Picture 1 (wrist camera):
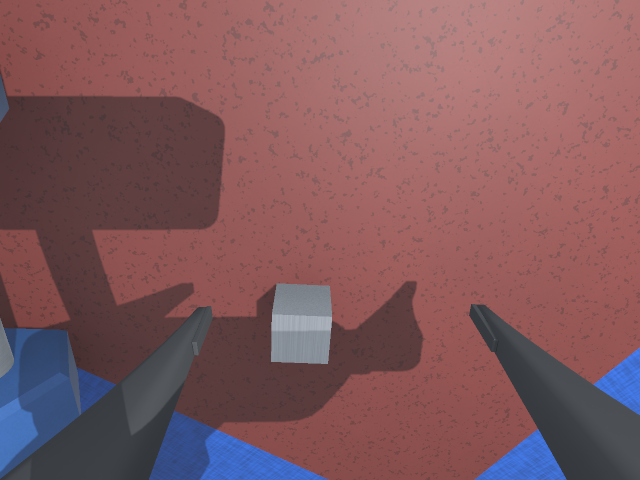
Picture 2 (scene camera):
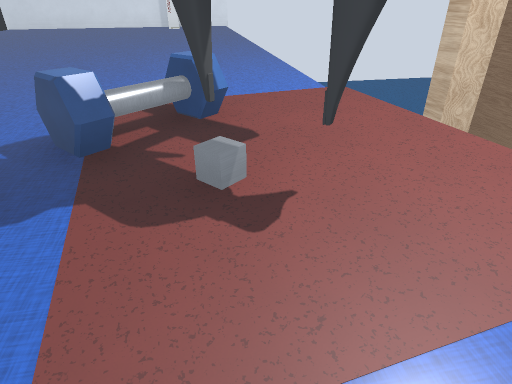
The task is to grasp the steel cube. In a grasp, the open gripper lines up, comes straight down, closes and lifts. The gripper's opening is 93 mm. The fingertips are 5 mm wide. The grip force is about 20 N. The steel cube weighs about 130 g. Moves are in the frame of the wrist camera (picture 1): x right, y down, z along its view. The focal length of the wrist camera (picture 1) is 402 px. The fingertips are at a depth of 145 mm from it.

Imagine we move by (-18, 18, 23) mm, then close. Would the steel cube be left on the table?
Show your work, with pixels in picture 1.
Open fingertips: (184, 343) and (406, 341)
Their height above the table: 30 mm
Way in: clear.
Between the pads: nothing. They close 5 mm short of it.
Answer: Yes

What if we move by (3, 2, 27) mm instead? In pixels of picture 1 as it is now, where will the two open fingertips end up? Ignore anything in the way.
(236, 305) and (453, 303)

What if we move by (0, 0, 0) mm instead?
(212, 311) and (469, 309)

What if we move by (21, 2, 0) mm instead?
(269, 317) and (526, 314)

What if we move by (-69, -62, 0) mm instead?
(19, 138) and (278, 137)

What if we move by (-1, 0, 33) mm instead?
(229, 298) and (439, 296)

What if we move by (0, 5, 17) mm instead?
(224, 315) and (455, 313)

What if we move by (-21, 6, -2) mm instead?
(152, 330) and (414, 327)
